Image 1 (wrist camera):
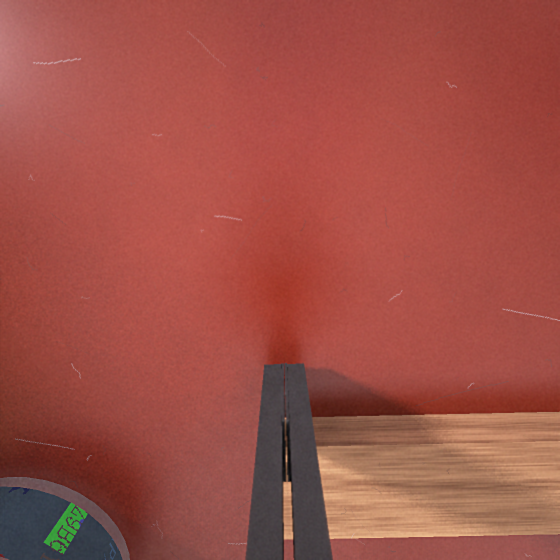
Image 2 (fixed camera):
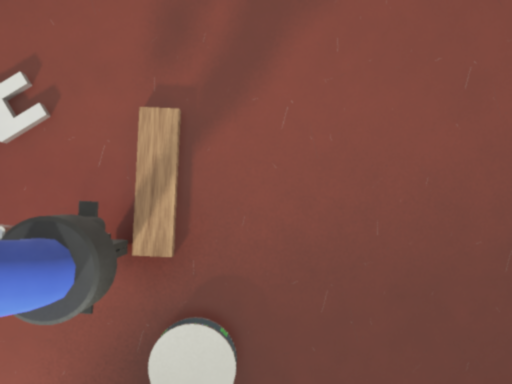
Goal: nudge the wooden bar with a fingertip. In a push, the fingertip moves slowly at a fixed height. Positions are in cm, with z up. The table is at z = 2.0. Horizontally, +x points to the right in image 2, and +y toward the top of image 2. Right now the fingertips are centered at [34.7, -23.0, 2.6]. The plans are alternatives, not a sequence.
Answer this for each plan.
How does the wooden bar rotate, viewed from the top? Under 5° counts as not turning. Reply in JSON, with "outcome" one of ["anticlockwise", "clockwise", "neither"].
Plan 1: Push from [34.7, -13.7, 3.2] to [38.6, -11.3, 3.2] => {"outcome": "clockwise"}
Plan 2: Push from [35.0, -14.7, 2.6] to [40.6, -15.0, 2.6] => {"outcome": "clockwise"}
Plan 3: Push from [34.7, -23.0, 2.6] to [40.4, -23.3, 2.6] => {"outcome": "anticlockwise"}
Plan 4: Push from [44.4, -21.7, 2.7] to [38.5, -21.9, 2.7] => {"outcome": "clockwise"}
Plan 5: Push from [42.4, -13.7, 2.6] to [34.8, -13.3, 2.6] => {"outcome": "anticlockwise"}
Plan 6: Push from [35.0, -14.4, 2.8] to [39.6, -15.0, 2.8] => {"outcome": "clockwise"}
